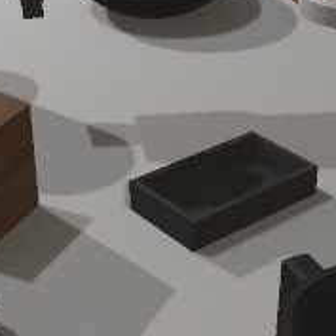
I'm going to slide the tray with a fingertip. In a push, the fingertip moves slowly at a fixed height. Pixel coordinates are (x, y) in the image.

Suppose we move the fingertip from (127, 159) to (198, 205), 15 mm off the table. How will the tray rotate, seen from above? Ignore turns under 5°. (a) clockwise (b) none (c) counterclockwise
c
